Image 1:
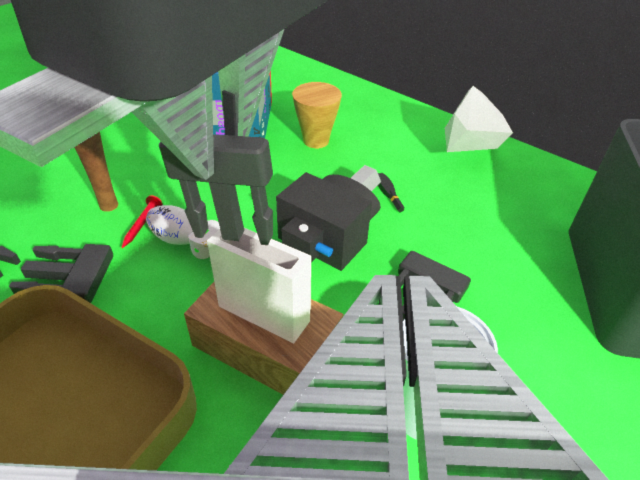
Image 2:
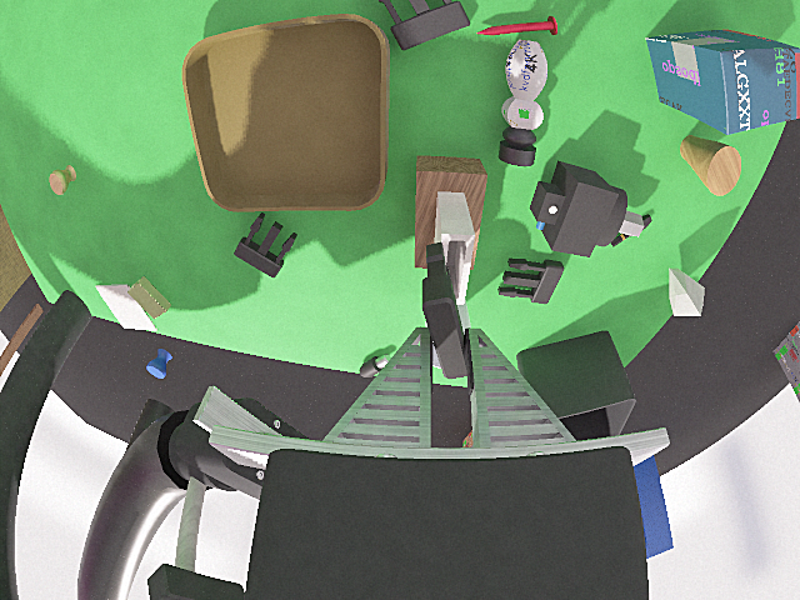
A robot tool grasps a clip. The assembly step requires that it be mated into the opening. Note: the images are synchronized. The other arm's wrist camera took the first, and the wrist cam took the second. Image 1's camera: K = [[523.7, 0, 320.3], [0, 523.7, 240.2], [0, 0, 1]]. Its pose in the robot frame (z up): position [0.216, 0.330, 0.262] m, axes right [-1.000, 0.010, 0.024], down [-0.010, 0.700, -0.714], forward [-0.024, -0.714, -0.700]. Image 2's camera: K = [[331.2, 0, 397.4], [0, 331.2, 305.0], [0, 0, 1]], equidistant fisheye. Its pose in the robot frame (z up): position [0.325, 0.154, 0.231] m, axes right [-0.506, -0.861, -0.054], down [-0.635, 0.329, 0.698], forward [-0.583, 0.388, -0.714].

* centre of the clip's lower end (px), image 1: [233, 235]
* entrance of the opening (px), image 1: [258, 248]
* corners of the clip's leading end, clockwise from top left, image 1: [201, 226], [273, 234], [268, 245], [194, 237]
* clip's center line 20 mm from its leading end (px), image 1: [224, 193]
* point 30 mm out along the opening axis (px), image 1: [253, 188]
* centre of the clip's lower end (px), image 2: [441, 273]
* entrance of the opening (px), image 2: [454, 272]
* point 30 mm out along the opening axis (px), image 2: [459, 321]
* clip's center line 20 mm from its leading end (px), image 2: [444, 303]
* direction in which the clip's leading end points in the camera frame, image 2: [0.05, -0.63, 0.78]
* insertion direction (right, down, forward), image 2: [0.05, -0.70, 0.71]
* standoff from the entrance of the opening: 9 mm
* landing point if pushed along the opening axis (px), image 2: [440, 260]
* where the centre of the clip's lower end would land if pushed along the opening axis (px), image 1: [236, 252]
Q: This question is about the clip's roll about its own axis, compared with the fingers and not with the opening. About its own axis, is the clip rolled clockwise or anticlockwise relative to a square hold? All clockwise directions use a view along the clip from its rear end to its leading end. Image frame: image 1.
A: anticlockwise
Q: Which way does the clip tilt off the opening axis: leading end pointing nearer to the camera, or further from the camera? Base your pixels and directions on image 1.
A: nearer
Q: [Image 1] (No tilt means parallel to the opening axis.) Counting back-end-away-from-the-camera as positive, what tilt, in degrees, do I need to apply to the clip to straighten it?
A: -4 degrees
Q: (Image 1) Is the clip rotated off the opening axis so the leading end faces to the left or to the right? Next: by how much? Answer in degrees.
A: 4° right
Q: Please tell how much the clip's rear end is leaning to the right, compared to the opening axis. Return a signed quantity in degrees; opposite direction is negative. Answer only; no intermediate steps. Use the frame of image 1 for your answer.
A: -4
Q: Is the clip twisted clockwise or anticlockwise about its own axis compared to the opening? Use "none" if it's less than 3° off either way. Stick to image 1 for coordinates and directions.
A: anticlockwise
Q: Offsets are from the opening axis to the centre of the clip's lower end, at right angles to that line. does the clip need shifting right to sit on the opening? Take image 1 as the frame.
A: yes
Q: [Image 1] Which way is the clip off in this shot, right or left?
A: It's off to the left.
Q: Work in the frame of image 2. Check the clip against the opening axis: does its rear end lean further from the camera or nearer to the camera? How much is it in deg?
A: 5° nearer
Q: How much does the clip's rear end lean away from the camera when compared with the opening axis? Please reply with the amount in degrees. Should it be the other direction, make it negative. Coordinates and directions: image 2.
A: -5
